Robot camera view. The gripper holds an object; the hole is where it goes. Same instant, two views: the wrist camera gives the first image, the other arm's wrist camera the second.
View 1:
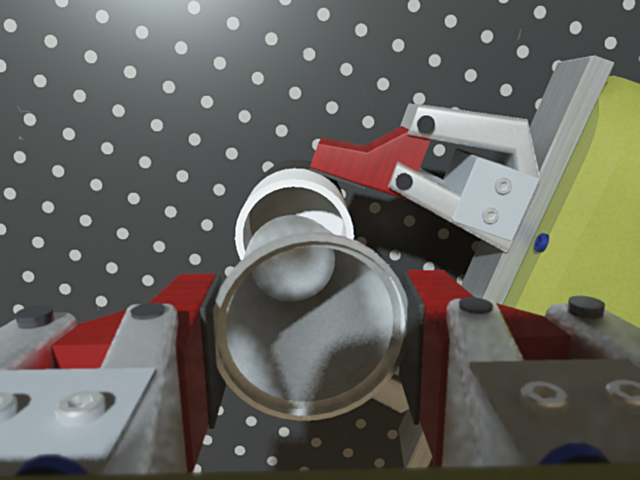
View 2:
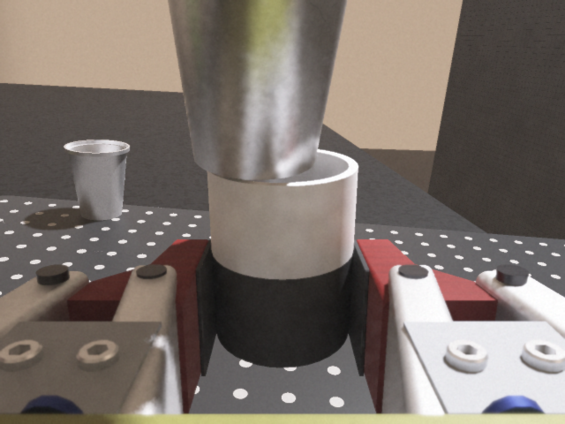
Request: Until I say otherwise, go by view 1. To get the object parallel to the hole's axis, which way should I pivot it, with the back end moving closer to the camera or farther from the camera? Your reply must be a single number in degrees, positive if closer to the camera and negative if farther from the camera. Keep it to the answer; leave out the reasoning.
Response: -1
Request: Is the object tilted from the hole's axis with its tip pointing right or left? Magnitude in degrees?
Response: left, 7°
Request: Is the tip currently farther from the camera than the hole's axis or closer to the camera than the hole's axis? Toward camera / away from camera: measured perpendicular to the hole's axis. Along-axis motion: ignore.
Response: farther
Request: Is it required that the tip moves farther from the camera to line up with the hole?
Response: no
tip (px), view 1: (292, 260)
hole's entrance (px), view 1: (294, 237)
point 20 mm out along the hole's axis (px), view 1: (292, 264)
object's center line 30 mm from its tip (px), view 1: (306, 309)
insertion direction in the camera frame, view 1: [-0.02, -0.28, 0.96]
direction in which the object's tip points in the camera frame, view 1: [-0.14, -0.27, 0.95]
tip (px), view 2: (255, 156)
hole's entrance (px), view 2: (282, 163)
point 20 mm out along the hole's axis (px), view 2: (282, 51)
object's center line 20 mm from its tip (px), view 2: (257, 42)
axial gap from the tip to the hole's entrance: 1.6 mm
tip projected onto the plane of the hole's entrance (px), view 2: (255, 165)
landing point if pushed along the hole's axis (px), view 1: (292, 258)
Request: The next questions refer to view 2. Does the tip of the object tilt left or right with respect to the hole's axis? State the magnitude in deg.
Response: left, 2°
